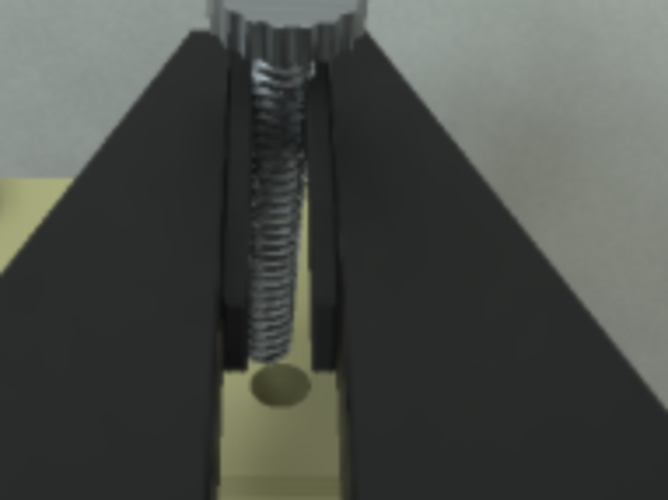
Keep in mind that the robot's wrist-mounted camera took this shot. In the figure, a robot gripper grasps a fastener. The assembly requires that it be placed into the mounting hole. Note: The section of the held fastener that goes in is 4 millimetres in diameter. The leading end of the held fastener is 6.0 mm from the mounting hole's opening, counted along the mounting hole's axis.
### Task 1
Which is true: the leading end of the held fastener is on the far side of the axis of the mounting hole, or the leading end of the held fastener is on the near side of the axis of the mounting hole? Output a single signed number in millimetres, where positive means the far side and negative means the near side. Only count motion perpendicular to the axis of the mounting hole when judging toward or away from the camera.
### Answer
-2
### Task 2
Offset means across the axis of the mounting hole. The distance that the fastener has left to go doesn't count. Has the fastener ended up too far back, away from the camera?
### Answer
No
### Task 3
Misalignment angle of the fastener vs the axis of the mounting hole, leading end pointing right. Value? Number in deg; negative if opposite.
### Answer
-3
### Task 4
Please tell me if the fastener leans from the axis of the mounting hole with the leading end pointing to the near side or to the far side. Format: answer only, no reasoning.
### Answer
Far side
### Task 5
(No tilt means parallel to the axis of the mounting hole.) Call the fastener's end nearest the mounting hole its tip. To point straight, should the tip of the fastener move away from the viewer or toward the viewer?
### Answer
toward
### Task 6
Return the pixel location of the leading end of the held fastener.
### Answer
(264, 344)
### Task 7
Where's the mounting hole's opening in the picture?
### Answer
(280, 385)
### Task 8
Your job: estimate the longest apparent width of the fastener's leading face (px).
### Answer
55 px
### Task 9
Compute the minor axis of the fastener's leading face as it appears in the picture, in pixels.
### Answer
43 px
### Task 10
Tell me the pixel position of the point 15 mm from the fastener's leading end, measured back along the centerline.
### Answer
(274, 188)
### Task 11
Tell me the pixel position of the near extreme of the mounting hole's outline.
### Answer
(280, 407)
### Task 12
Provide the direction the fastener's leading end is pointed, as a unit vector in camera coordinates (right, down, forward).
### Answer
[-0.05, 0.81, 0.59]
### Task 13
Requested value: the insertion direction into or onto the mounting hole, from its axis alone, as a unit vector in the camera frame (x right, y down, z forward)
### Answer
[0.00, 0.86, 0.51]
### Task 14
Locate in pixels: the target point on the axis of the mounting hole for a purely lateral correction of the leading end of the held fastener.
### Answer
(280, 323)
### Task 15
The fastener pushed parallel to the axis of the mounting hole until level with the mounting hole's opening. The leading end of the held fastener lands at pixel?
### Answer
(264, 406)
